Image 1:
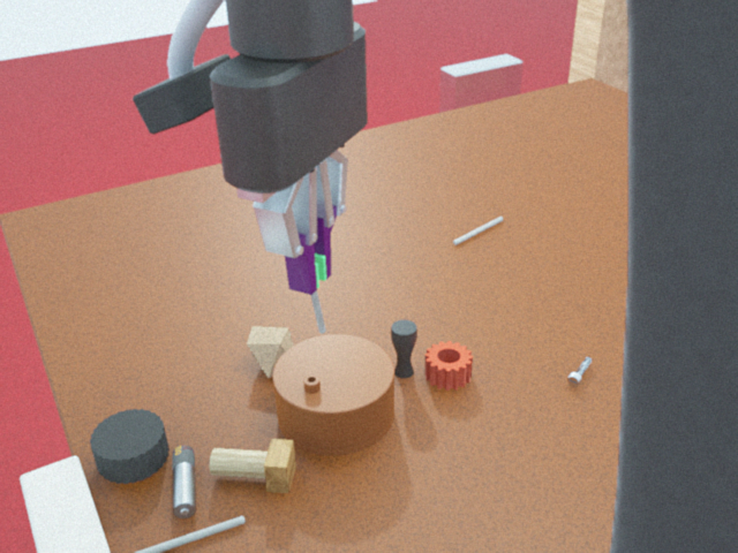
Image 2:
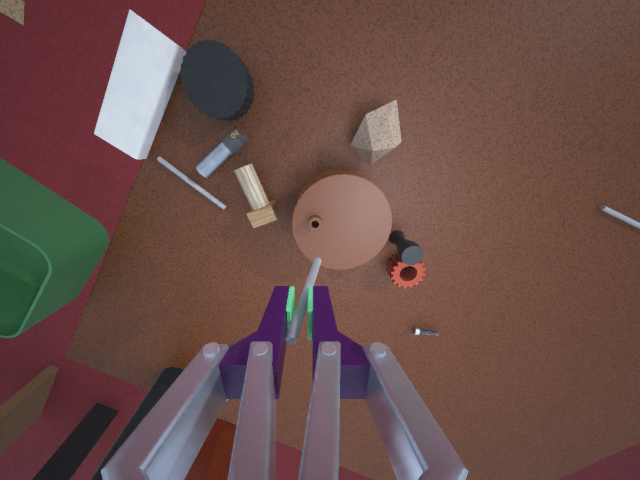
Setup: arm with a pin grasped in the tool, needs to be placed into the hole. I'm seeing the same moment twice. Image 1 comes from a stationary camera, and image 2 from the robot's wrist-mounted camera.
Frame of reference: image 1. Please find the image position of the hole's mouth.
(311, 379)
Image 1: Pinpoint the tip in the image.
(322, 331)
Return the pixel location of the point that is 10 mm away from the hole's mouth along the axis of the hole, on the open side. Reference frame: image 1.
(310, 367)
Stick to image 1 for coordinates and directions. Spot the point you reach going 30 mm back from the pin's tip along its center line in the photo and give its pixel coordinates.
(314, 296)
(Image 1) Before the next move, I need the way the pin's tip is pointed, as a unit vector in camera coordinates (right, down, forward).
[0.13, 0.75, 0.64]
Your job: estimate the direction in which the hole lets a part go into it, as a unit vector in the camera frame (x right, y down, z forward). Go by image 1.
[0.02, 0.84, 0.54]
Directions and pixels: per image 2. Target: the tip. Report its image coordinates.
(318, 260)
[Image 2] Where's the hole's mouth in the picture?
(315, 224)
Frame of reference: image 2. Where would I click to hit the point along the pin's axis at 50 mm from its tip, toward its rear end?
(301, 307)
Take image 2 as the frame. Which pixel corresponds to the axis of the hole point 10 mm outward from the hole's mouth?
(315, 228)
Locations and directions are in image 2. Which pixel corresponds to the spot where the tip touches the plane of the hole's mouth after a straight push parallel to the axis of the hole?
(317, 236)
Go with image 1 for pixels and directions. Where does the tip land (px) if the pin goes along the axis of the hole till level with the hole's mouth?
(326, 382)
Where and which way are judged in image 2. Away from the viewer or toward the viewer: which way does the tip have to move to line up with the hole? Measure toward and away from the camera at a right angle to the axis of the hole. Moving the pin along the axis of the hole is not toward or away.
toward
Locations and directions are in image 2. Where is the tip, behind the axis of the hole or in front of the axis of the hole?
behind
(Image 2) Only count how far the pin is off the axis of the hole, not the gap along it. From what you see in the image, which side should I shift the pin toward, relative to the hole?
The left
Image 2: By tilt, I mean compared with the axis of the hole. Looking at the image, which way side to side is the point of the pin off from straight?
Right
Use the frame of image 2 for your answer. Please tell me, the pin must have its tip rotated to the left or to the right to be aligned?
To the left.
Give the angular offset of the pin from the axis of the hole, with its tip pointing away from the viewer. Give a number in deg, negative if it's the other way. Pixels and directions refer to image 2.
2
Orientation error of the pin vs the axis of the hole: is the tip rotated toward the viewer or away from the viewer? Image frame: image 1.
away
